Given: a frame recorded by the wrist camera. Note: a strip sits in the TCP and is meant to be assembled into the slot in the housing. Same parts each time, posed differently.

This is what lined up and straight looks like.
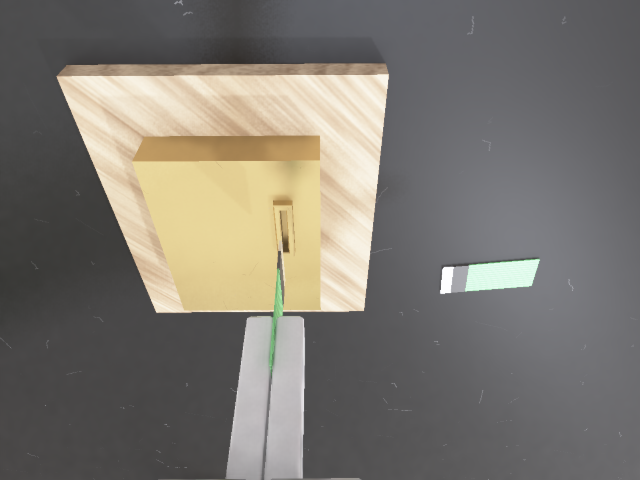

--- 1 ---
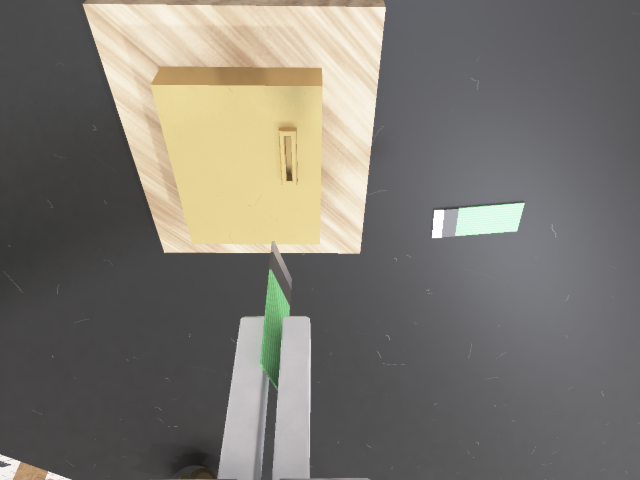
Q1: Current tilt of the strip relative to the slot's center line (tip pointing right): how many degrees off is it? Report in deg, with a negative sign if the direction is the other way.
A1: 0
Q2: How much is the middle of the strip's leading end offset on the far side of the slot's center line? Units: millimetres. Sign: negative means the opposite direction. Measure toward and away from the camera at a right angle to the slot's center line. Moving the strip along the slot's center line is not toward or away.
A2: 8.8
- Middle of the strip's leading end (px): (282, 260)
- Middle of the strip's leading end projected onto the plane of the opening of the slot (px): (288, 182)

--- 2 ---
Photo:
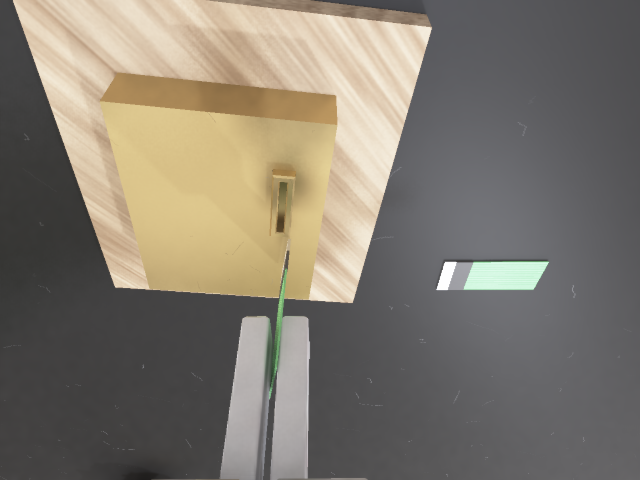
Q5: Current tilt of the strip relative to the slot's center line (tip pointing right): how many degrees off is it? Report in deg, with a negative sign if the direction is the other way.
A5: 2
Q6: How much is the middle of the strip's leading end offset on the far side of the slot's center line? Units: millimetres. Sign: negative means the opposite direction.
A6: 18.1
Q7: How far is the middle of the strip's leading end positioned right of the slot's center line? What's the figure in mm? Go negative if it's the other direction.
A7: 2.1
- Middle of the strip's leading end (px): (285, 258)
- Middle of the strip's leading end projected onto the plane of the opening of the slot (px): (285, 257)

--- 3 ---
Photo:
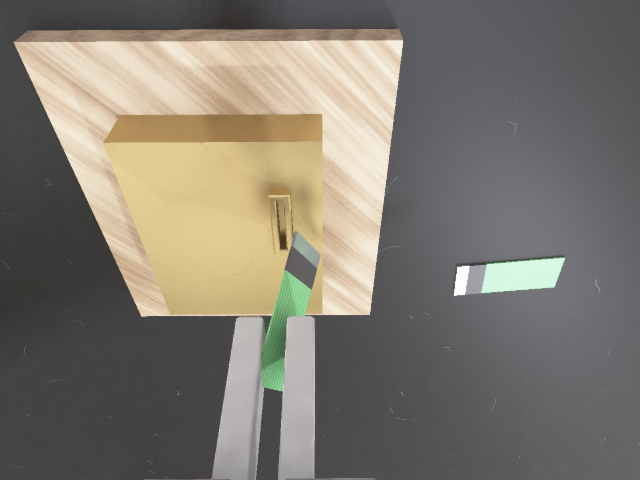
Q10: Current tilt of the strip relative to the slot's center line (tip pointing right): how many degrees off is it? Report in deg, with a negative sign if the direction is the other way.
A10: 12
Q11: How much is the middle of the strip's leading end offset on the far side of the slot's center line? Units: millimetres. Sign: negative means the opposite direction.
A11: 2.4
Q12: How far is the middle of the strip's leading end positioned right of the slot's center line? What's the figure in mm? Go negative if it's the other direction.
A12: 7.2
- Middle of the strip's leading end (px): (308, 243)
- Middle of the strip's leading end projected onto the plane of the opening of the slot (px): (308, 235)
